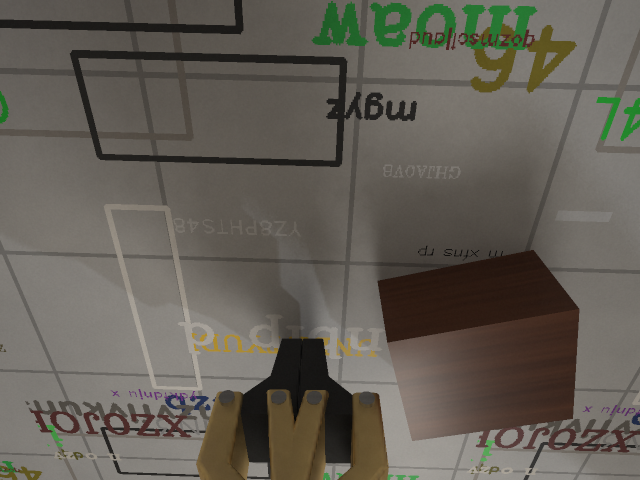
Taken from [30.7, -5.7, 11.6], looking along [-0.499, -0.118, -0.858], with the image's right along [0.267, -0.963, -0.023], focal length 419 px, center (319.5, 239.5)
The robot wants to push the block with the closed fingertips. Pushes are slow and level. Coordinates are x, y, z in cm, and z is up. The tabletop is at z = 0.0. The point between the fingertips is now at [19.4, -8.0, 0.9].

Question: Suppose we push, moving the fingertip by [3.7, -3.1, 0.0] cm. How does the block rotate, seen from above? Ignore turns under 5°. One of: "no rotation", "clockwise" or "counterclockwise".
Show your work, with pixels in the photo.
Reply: The push goes from [303, 362] to [424, 304].
In the photo, it goes mostly right.
The center of mass is at [471, 347]. Projected to the push's height, it's at [466, 335].
The push's line passes above the center of mass.
Pushing right, above the center of mass, turns it clockwise.
Answer: clockwise
